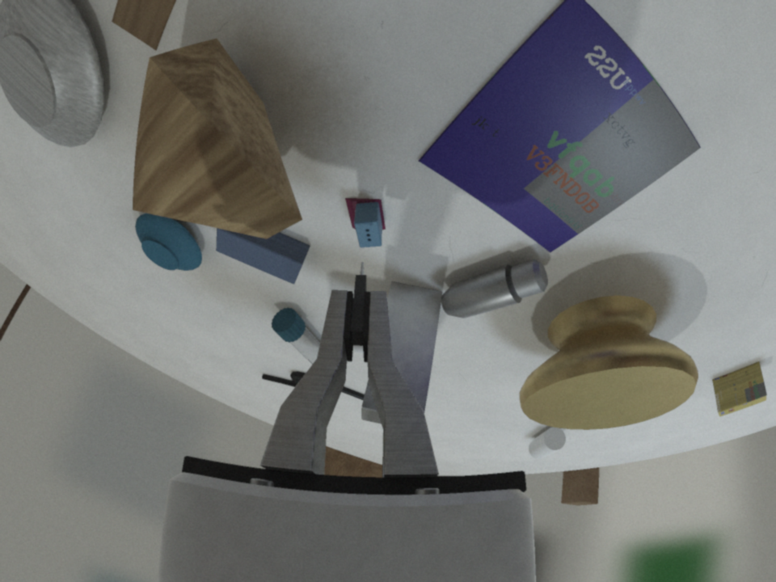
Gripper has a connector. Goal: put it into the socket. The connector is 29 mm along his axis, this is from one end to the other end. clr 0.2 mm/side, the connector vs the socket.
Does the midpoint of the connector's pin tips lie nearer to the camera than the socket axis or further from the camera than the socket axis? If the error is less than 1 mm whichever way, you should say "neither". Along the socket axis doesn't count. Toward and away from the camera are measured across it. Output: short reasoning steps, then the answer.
Tip at [362, 267], socket at [368, 235]
Gap along the axis ≈ 16.5 mm
Pushed straight in, it lands at [364, 234]
Its miss has a component of 0.5 px nearer to the camera
Scale that way ≈ 1.86 px/mm
Offset = 0.5 / 1.86 = 0.3 mm
So: neither

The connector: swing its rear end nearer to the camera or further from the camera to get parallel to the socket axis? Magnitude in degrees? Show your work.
If it were straight, the connector would be seen about 50° from end-on
It's seen about 48° from end-on
Its rear end leans 50 - 48 = 2° nearer to the camera, so its tip points further from the camera
So: further, 2 degrees

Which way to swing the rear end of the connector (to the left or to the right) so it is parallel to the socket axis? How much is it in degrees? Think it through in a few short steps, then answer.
Tip at [362, 267]
20 mm back along its center line: [358, 314]
If it were straight, that would be at [359, 316]
The difference has a component of 0.9 px to the left
At about 3.16 px/mm, that's 0.9 / 3.16 = 0.3 mm
Its rear end leans asin(0.3 / 20) = 1° that way, so its tip points to the right
So: right, 1 degree

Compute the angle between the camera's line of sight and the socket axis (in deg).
45 degrees

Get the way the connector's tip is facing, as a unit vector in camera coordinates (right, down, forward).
[0.02, -0.77, 0.64]

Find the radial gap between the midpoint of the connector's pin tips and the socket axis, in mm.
1.3 mm
